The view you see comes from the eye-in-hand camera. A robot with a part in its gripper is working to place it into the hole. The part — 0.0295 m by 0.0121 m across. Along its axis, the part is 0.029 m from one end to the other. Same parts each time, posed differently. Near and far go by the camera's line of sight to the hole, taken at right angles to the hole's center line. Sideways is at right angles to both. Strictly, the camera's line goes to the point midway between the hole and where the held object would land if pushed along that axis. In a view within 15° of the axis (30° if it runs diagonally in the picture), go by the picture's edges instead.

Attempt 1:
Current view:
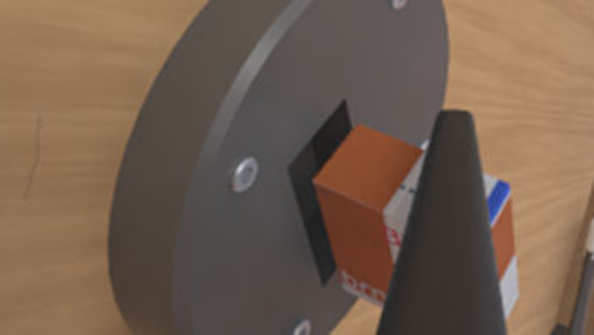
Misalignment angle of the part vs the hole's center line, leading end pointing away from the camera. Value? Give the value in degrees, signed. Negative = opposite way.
0
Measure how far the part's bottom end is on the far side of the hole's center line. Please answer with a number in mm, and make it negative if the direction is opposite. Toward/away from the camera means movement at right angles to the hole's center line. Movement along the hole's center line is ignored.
0.7
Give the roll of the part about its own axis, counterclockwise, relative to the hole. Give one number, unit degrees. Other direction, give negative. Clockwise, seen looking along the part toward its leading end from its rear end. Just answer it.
0
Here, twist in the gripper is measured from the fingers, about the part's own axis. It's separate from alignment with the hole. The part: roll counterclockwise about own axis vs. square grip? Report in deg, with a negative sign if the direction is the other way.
16
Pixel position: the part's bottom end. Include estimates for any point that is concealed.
(348, 207)

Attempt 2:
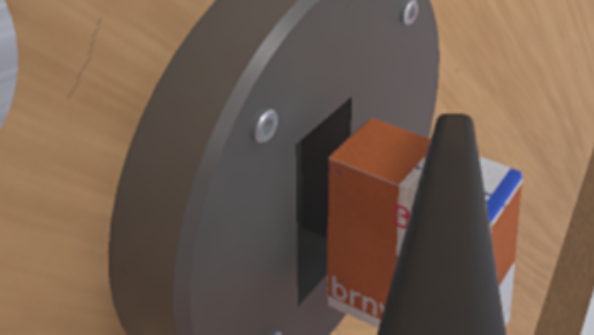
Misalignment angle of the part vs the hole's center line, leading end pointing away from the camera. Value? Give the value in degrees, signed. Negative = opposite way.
0
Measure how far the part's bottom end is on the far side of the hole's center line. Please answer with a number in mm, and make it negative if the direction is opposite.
0.0
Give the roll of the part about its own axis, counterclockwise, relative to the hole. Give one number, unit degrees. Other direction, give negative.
0
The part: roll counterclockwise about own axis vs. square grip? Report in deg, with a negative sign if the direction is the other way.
0
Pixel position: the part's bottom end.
(347, 210)

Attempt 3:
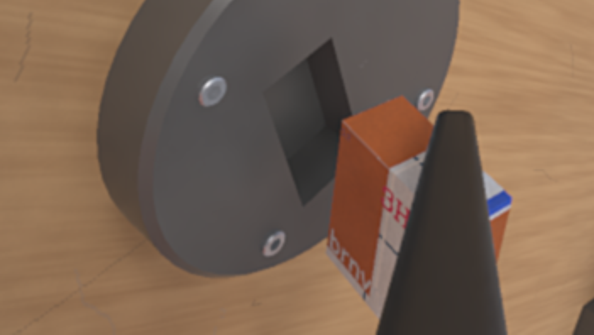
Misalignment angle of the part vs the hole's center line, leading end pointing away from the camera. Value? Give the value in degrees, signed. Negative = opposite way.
3
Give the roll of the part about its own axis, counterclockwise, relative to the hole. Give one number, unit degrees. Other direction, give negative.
-18
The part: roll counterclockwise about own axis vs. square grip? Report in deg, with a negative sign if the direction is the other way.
-1
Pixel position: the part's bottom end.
(361, 173)

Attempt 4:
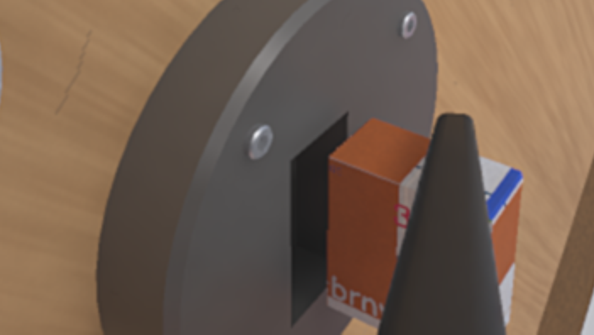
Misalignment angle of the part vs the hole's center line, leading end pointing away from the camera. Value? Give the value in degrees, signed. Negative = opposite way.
0
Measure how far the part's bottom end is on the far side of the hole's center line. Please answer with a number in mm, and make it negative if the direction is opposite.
2.0
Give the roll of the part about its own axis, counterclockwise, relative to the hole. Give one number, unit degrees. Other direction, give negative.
0
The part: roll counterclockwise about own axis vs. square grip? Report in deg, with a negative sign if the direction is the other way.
-1
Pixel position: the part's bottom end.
(347, 210)

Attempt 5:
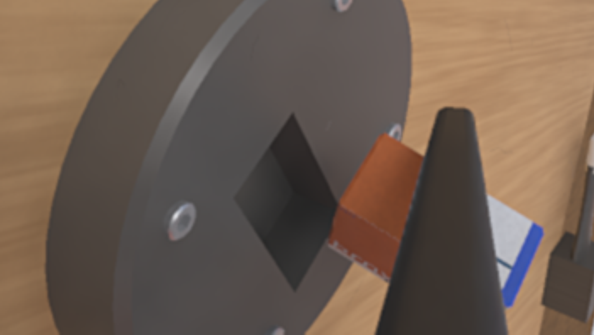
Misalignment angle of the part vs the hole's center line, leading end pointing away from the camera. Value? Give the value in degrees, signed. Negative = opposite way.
-22
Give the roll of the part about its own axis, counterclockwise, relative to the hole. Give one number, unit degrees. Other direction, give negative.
4
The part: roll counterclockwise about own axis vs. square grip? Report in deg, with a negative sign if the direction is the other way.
31
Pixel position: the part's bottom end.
(351, 191)

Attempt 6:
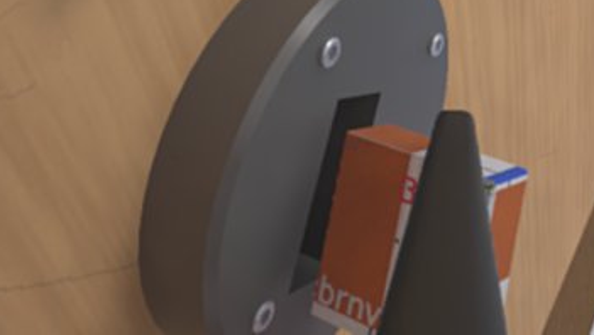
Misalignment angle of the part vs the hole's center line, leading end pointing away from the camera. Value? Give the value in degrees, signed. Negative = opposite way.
7
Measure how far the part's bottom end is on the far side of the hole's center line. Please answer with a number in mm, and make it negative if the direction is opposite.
-1.0
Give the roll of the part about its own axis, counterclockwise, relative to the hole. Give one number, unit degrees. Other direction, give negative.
1
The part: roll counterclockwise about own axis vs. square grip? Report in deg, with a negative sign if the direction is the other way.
-24
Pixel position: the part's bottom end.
(349, 213)

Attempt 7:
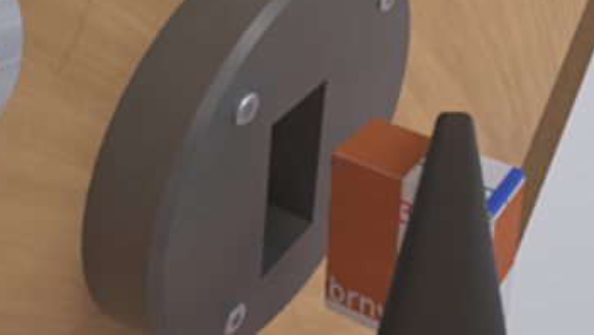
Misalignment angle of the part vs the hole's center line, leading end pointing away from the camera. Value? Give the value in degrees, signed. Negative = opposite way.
5
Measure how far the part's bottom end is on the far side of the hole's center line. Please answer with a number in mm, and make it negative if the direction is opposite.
-0.8
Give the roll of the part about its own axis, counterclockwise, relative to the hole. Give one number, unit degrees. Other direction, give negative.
-4
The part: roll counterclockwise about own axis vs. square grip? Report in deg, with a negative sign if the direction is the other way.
-4
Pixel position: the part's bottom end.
(347, 210)

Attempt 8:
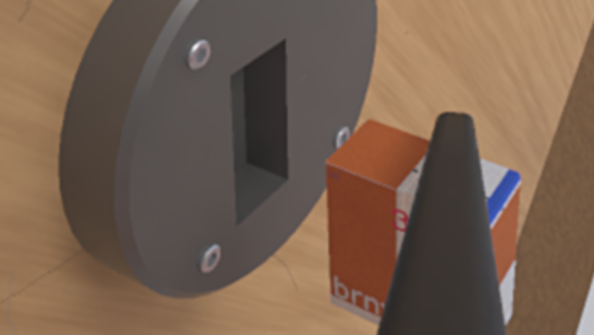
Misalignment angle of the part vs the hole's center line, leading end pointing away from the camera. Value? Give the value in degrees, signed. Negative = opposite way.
0
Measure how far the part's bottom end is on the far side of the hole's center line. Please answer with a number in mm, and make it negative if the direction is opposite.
-6.1
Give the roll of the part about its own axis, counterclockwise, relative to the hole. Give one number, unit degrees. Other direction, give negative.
3
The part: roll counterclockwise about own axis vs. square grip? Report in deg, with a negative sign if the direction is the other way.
3
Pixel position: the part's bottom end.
(347, 210)
